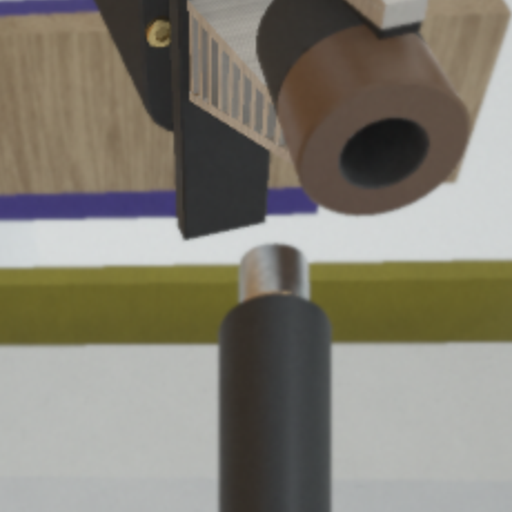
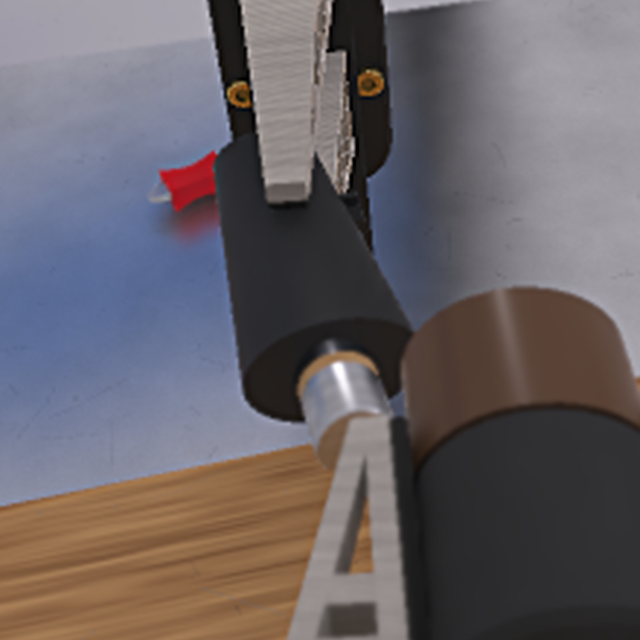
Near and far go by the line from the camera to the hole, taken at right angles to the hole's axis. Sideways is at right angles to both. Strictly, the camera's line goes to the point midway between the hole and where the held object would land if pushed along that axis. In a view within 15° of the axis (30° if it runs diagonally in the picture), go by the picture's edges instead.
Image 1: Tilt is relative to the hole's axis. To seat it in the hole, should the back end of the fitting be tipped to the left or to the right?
right

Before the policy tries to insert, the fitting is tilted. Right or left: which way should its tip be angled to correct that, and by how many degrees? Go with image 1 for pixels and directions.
Left, 13 degrees

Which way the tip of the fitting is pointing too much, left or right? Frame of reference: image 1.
It points too much to the right.

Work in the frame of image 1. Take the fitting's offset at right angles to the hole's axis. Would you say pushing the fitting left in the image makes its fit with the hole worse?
Yes

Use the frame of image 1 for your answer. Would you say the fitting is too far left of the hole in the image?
Yes

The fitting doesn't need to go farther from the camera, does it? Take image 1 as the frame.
No, it doesn't.

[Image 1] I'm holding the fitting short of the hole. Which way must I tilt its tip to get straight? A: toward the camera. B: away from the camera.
B

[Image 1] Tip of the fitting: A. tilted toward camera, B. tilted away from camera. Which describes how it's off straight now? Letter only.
A

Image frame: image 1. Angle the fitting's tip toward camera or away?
away
